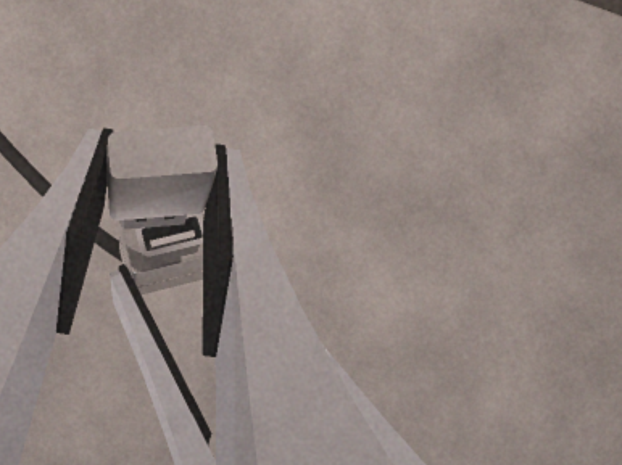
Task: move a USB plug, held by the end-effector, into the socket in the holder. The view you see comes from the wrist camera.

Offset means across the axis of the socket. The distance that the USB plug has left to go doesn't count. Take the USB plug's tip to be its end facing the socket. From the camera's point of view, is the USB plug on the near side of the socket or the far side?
The near side.

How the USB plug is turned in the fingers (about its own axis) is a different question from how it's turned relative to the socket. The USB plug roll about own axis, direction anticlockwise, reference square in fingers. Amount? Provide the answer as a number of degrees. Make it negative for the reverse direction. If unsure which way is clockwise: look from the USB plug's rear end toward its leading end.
13

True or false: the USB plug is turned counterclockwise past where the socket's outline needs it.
False

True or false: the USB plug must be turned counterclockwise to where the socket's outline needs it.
True
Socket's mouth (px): (171, 233)
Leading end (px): (152, 215)
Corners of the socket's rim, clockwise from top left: (140, 229), (196, 215), (203, 237), (146, 251)
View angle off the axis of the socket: 16 degrees
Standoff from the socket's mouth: 15 mm
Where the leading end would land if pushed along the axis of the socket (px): (149, 237)
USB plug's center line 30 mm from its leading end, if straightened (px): (160, 160)
